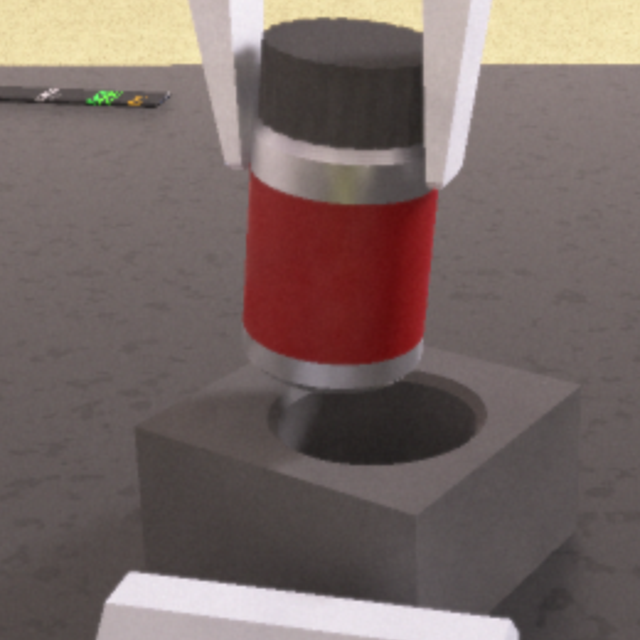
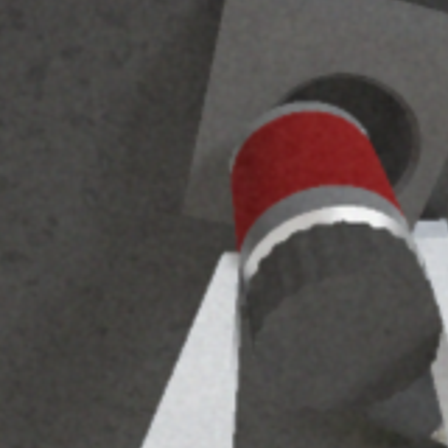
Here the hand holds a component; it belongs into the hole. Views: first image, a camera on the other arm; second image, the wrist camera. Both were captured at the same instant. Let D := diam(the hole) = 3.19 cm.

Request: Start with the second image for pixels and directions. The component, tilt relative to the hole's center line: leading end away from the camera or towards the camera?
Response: Towards

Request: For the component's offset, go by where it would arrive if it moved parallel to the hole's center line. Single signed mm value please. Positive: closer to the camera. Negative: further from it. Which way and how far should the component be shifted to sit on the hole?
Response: -3

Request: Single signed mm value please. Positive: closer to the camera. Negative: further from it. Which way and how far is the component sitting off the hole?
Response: 3
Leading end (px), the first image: (331, 357)
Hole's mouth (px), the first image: (377, 413)
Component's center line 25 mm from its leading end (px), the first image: (342, 212)
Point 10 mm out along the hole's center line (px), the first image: (376, 356)
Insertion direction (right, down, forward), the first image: [0.00, 0.93, 0.36]
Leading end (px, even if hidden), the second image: (300, 163)
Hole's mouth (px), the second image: (338, 152)
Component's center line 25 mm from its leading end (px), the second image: (319, 235)
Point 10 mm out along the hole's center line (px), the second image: (342, 176)
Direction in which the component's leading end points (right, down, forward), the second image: [-0.11, -0.60, 0.79]
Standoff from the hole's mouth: 8 mm
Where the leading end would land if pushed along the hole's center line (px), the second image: (299, 145)
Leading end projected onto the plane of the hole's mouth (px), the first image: (332, 402)

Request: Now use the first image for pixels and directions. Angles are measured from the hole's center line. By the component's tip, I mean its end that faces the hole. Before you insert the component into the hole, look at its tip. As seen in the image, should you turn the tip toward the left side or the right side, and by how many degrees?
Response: The right side, 5 degrees

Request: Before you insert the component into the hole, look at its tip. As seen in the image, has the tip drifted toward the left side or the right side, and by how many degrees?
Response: The left side, 5 degrees
